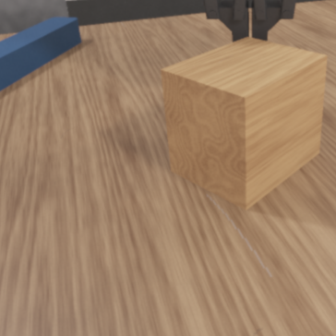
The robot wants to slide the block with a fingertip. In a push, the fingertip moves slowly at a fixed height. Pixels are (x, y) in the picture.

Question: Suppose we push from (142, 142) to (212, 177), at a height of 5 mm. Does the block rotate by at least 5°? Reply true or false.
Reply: true
